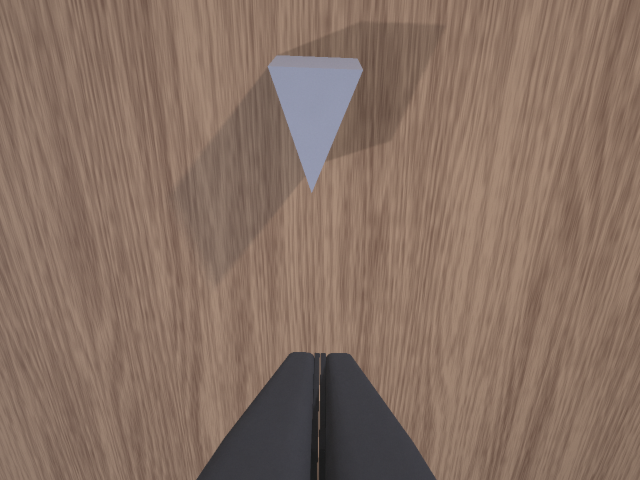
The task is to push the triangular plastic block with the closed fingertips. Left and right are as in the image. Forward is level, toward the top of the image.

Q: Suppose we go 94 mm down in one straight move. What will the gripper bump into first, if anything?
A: Nothing
